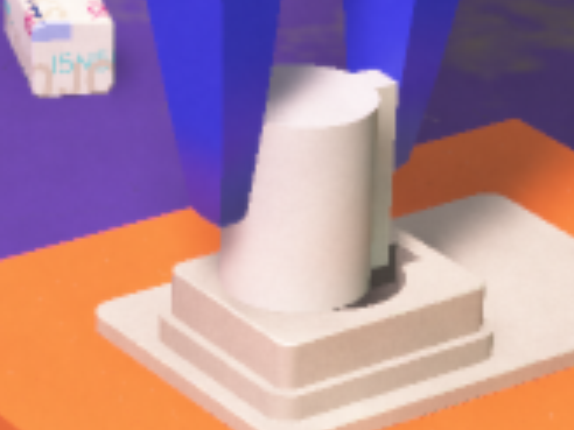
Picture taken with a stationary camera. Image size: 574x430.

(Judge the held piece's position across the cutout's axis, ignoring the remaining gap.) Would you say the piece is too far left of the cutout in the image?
Yes
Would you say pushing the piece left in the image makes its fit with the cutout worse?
Yes
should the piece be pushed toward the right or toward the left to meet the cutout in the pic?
toward the right
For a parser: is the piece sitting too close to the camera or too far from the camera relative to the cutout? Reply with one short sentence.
It is too close to the camera.
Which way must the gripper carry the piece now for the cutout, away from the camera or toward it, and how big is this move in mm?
Away from the camera, 4 mm.
